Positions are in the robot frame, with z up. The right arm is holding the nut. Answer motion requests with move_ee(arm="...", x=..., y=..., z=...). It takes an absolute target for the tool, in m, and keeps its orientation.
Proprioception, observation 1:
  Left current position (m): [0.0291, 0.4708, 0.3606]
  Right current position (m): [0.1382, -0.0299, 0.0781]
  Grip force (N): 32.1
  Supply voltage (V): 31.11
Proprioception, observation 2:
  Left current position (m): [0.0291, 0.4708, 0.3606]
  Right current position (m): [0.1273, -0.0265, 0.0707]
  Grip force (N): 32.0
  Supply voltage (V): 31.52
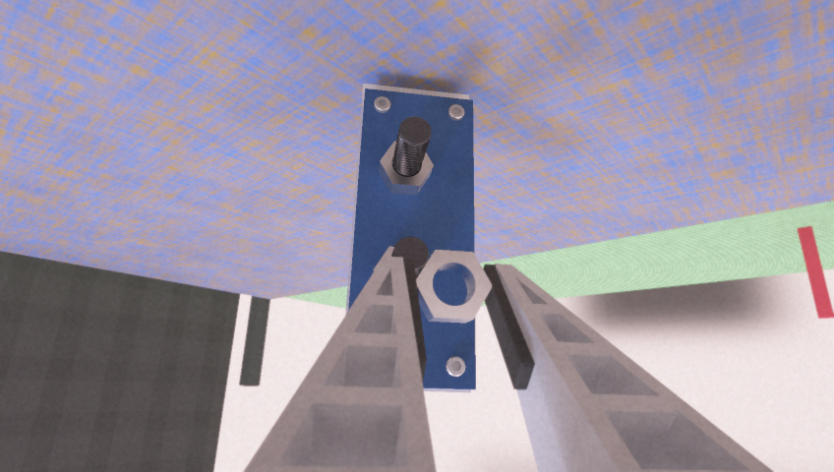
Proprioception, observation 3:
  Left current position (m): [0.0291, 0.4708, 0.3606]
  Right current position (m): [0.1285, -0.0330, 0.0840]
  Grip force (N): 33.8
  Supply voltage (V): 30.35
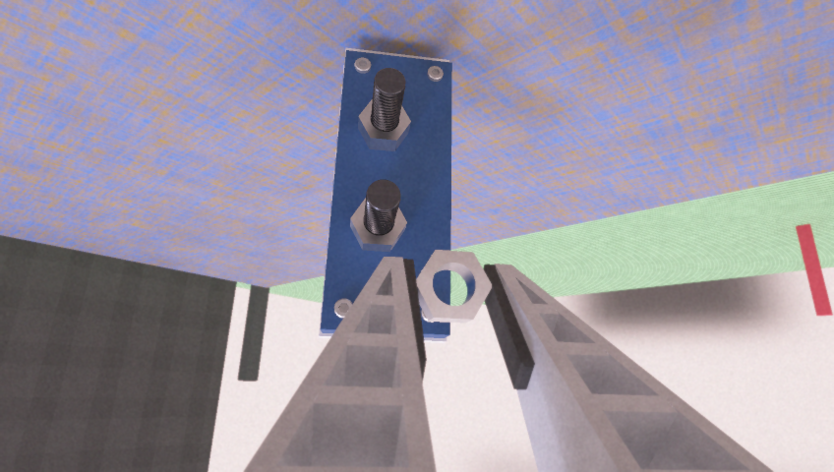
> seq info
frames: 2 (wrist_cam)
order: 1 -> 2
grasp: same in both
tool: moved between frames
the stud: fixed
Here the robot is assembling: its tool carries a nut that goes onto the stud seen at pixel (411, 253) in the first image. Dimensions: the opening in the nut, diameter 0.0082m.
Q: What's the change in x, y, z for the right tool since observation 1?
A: [-0.0097, -0.0031, 0.0059]

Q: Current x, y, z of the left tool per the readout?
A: [0.0291, 0.4708, 0.3606]
